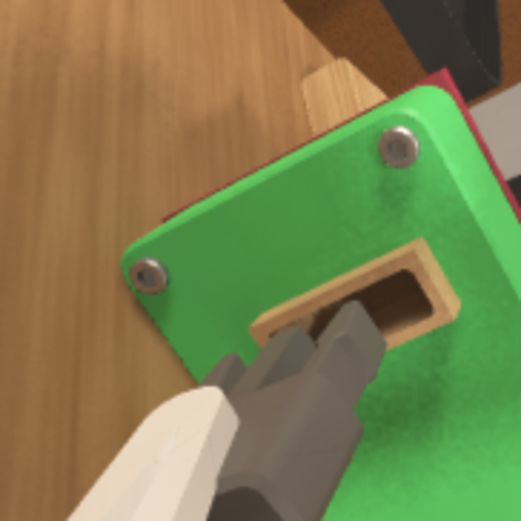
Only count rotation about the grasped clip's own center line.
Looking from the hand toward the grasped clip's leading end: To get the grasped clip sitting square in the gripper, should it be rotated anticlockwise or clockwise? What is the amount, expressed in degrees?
10° clockwise
